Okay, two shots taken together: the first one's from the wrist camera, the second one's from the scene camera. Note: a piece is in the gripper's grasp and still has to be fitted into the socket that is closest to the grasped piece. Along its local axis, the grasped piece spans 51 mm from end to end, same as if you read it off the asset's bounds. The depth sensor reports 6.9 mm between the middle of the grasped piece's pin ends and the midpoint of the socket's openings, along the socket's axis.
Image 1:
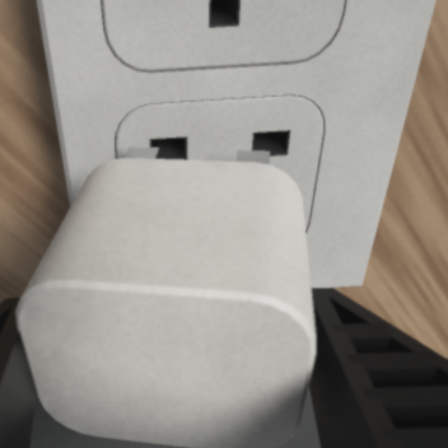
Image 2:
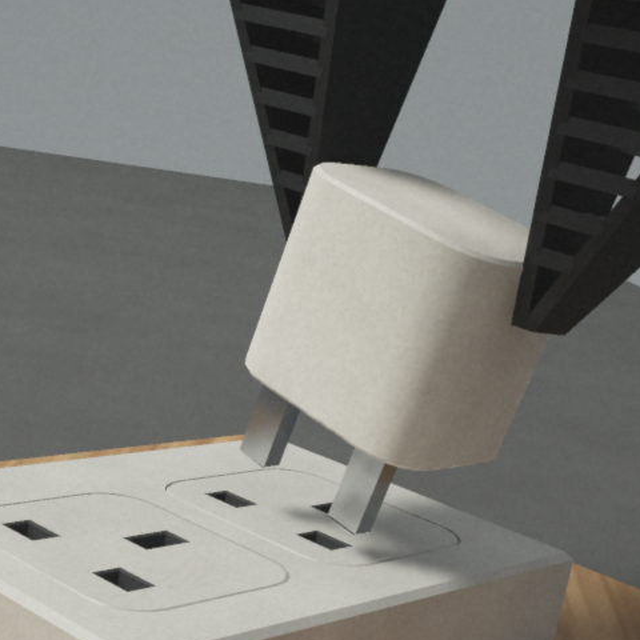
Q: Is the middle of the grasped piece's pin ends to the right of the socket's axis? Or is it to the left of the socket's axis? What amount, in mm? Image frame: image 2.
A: right, 3.6 mm
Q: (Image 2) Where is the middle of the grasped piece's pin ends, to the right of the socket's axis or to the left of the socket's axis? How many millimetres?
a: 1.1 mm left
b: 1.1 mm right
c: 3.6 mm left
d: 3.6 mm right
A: d
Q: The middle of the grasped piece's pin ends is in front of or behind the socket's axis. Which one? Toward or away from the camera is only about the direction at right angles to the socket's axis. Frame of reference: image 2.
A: in front
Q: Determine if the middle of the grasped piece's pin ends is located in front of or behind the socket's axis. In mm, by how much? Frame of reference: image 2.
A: in front, 4.4 mm
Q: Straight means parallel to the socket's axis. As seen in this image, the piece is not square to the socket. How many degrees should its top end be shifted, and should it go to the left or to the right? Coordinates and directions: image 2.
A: 10.1 degrees, to the left
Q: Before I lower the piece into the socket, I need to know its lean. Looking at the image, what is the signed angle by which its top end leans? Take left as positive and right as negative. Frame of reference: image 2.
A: -10.1°
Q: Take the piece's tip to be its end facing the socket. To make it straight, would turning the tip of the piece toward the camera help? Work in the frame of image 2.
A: Yes
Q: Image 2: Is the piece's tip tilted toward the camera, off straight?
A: No.
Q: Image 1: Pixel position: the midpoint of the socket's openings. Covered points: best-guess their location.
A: (218, 186)
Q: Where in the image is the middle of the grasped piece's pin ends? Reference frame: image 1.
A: (197, 198)
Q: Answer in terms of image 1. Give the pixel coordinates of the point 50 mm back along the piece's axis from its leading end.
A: (161, 375)
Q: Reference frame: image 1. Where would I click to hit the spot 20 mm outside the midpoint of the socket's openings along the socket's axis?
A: (232, 235)
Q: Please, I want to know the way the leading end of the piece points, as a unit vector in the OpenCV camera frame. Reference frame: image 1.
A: [0.17, -0.63, 0.76]
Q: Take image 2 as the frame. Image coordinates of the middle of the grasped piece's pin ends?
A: (337, 486)
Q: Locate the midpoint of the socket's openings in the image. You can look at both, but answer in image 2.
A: (311, 512)
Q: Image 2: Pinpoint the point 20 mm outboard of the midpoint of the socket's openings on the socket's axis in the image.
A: (332, 404)
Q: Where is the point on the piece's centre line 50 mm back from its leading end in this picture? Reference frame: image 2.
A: (446, 216)
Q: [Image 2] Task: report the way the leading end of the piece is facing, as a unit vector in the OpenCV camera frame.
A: [-0.30, 0.86, 0.43]
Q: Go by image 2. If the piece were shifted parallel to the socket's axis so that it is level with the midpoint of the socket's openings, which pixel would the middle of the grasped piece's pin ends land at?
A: (330, 523)
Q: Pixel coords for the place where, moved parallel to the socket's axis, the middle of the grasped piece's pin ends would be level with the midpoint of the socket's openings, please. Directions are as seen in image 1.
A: (194, 183)
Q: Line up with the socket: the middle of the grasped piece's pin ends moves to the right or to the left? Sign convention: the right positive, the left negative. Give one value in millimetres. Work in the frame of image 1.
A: 5.0
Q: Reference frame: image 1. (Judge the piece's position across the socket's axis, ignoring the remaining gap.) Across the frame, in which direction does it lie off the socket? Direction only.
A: left
